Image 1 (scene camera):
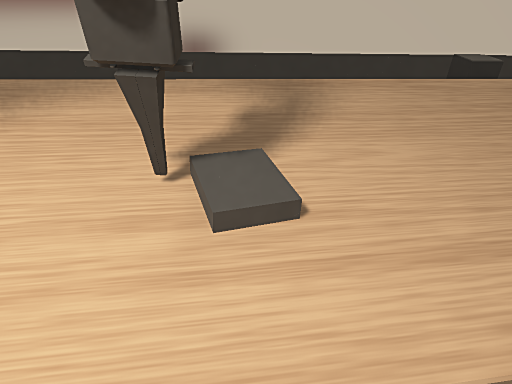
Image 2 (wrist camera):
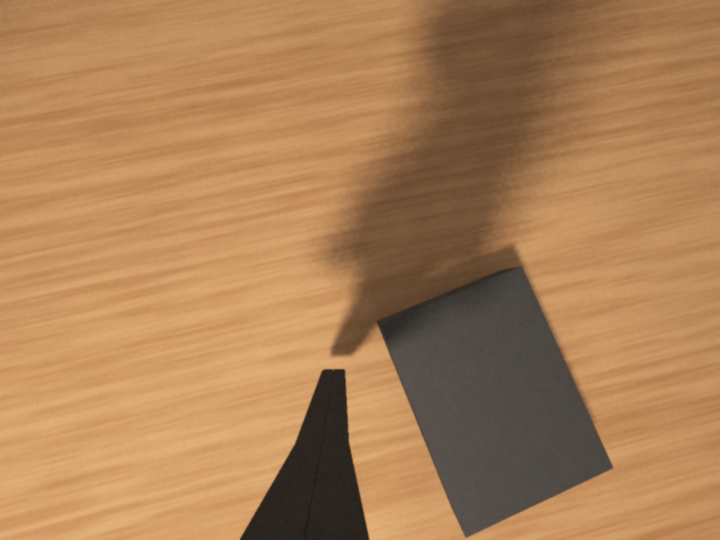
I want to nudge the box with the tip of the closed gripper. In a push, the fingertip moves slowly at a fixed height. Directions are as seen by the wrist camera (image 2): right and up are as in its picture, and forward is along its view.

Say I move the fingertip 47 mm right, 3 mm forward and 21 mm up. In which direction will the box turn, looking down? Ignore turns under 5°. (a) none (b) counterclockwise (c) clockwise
c

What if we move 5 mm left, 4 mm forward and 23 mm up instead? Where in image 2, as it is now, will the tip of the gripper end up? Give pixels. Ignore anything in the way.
(324, 327)
